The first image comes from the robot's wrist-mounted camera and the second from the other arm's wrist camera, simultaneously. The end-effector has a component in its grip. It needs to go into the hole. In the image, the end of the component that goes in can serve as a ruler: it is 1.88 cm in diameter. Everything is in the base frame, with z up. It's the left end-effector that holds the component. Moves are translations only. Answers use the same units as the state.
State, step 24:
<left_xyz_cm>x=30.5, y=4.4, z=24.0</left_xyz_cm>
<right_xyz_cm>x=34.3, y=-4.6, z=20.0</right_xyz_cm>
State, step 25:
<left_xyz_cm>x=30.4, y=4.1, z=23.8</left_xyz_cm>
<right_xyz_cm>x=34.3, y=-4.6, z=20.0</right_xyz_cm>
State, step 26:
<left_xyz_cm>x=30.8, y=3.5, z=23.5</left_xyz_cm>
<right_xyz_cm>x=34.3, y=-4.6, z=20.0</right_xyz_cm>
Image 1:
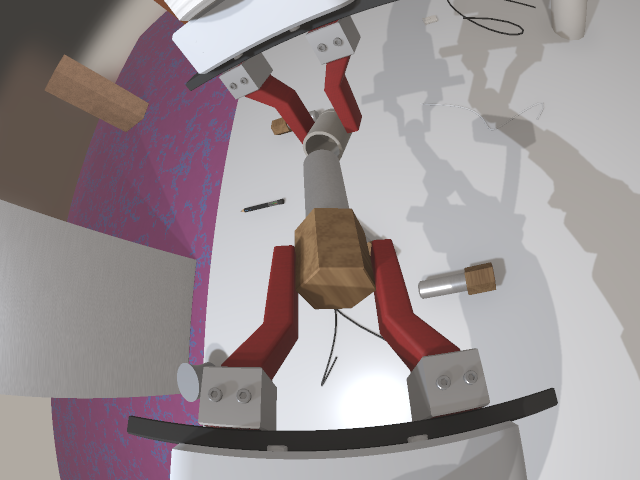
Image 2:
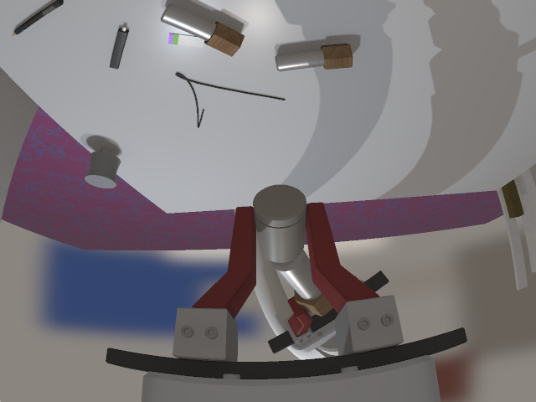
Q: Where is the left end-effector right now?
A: x=30.8, y=3.5, z=23.5
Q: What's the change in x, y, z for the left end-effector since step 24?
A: x=0.3, y=-0.9, z=-0.5
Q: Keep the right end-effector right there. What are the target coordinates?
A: x=34.3, y=-4.6, z=20.0
